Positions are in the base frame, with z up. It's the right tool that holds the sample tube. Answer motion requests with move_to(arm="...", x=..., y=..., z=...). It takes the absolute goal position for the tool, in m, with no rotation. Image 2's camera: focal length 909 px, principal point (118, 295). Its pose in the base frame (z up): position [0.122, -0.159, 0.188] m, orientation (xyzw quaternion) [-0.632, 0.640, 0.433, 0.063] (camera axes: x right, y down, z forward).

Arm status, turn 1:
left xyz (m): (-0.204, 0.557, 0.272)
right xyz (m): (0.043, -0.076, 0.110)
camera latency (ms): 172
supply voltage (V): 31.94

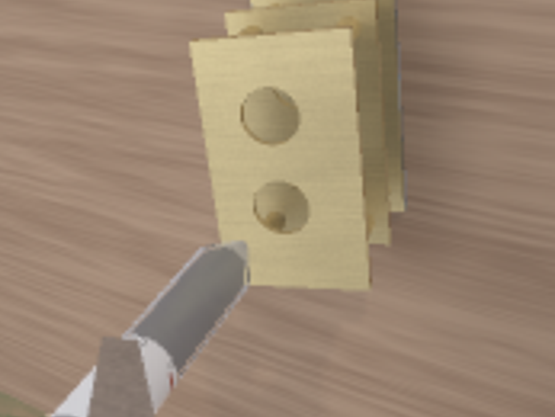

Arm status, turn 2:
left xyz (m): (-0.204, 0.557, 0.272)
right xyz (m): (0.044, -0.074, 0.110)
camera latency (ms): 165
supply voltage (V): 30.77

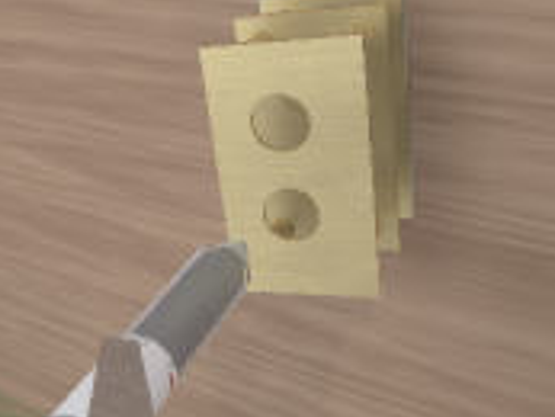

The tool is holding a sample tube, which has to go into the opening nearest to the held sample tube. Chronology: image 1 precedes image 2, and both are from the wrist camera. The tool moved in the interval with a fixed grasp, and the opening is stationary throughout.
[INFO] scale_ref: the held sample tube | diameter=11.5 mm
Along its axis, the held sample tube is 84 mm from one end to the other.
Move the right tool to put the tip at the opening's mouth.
move_to(arm="right", x=0.042, y=-0.074, z=0.092)
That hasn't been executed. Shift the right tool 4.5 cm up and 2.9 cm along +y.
move_to(arm="right", x=0.044, y=-0.045, z=0.155)
